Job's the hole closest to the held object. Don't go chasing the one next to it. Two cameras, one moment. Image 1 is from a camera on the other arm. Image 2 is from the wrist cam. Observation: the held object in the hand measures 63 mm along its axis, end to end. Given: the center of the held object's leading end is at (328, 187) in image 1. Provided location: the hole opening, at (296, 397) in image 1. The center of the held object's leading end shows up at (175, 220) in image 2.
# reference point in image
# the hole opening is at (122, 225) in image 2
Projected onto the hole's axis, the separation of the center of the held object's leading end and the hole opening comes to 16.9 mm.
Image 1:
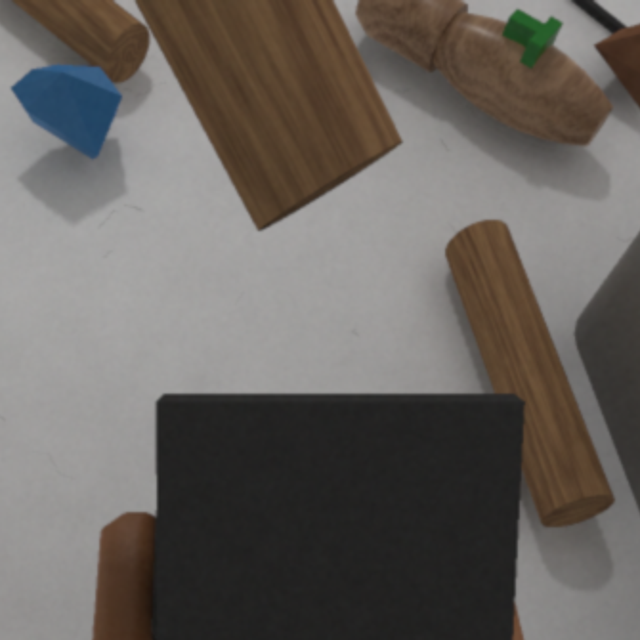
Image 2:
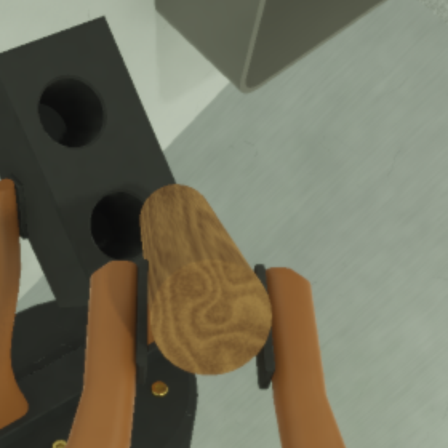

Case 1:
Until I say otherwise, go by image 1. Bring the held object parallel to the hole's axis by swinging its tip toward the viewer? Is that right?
Yes

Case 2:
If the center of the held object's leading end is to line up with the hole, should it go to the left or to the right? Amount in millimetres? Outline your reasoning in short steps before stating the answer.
Tip at (328, 187), hole at (296, 397)
Gap along the axis ≈ 16.9 mm
Pushed straight in, it lands at (324, 397)
Its miss has a component of 28.2 px to the right
Scale that way ≈ 11.73 px/mm
Offset = 28.2 / 11.73 = 2.4 mm
Answer: 2.4 mm left

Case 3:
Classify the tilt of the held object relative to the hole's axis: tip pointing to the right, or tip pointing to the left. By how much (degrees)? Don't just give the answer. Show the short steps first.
Tip at (328, 187)
10 mm back along its center line: (269, 72)
If it were straight, that would be at (331, 57)
The difference has a component of 61.3 px to the left
At about 12.53 px/mm, that's 61.3 / 12.53 = 4.9 mm
Its tail end leans asin(4.9 / 10) = 29° that way, so its tip points to the right
Answer: 29° right

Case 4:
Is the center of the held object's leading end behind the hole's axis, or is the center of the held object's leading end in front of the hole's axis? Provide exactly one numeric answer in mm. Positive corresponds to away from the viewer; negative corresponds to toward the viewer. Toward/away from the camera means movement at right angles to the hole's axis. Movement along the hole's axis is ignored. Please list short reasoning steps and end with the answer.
Image 1: tip at (328, 187), hole at (296, 397)
Image 2: tip at (175, 220), hole at (122, 225)
Let g be the gap along the axis, d the offset away from image 1's camera, and s the offset to the right in image 1
s ≈ 2.4 mm
In image 1 it looks 17.0 mm out along the axis: 1.0 g - 0.03 d = 17.0
In image 2 it looks 1.6 mm across the axis (down is positive): -1.0 d - 0.06 s = 1.6
Solving: g = 16.9 mm, d = -1.7 mm
Answer: -1.7
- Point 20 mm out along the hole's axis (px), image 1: (300, 155)
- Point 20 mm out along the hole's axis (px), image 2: (170, 212)
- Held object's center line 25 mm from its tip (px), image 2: (185, 248)
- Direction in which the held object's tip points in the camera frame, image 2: [0.02, -0.25, 0.97]
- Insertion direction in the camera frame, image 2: [-0.42, 0.05, 0.91]
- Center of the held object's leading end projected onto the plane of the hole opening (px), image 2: (135, 230)
